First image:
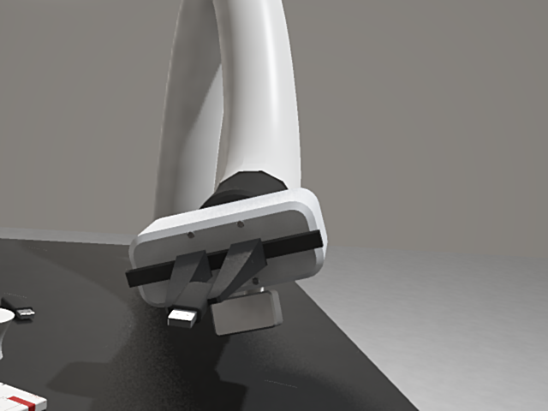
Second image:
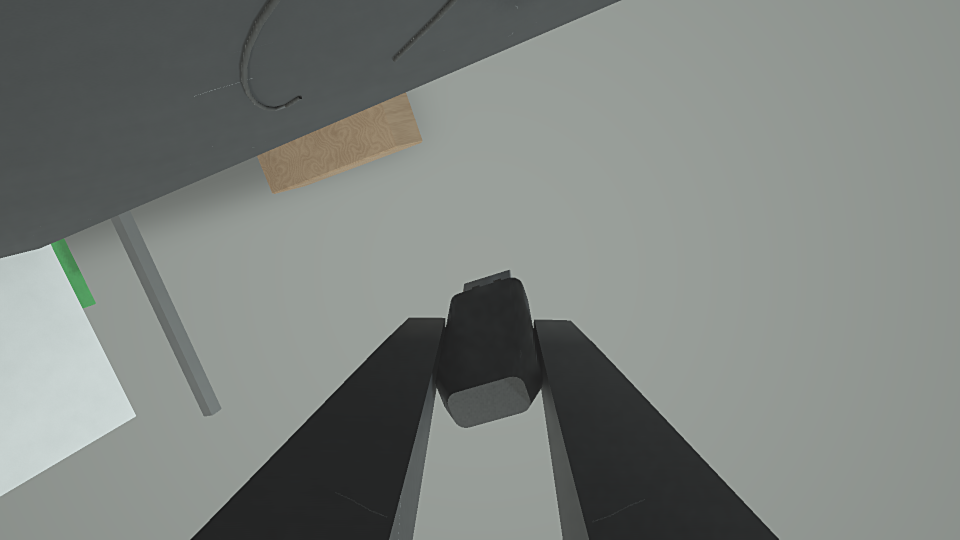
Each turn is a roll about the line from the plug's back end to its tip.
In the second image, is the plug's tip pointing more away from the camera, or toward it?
away
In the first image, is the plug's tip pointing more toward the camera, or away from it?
toward
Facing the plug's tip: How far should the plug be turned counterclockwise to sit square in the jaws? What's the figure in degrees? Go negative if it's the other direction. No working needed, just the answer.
19
